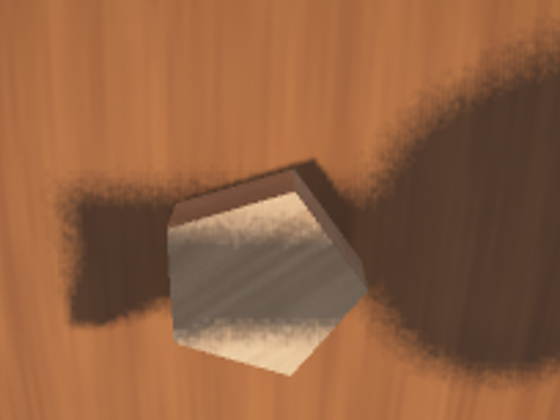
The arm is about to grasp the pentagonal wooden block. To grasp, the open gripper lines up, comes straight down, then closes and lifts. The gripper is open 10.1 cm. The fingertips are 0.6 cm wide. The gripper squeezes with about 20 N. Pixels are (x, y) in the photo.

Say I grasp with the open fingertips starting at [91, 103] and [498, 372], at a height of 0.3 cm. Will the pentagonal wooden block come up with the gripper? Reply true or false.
true
